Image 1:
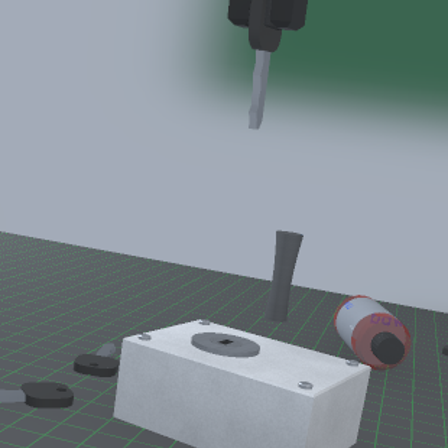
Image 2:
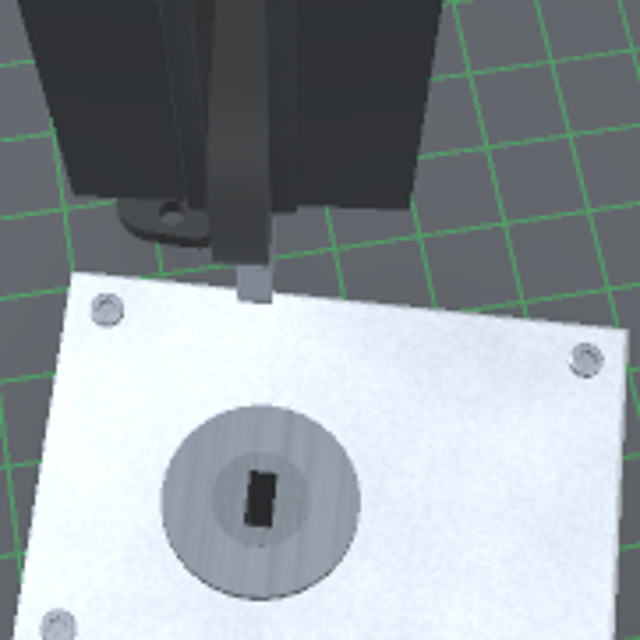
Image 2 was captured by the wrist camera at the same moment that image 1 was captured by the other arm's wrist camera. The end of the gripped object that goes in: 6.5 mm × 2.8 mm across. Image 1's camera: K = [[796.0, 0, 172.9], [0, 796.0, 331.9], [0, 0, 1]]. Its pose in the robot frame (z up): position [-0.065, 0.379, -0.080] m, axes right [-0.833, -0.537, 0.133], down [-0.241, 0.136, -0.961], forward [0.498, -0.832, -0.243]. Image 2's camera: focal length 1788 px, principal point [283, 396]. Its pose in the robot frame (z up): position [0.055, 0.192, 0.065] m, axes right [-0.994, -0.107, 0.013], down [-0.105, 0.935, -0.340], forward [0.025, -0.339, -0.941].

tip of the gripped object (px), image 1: [253, 129]
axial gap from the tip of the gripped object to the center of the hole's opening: 75.3 mm
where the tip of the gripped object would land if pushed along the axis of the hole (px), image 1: [220, 343]
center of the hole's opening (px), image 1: [225, 342]
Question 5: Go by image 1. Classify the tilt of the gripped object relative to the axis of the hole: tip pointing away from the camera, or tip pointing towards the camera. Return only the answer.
away
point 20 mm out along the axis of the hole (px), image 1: [234, 288]
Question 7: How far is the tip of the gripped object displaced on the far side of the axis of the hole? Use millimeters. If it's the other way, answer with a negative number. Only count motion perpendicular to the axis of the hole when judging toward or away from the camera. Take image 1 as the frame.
-3.7
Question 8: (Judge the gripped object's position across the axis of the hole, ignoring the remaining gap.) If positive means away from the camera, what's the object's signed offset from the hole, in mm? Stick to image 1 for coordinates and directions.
-3.7 mm
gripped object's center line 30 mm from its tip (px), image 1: [265, 34]
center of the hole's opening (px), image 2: [260, 499]
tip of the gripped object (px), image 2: [256, 292]
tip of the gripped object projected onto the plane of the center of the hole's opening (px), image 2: [257, 530]
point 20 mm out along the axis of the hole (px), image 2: [260, 449]
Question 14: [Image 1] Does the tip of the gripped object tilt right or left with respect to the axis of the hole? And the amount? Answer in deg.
right, 2°
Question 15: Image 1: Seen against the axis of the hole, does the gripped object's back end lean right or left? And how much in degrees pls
left, 2°
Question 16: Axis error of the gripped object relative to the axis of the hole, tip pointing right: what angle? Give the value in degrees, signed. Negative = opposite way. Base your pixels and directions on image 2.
1
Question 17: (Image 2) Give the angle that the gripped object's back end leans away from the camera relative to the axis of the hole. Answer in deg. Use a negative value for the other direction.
-3
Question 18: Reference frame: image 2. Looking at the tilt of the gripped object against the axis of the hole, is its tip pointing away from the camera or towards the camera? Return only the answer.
away
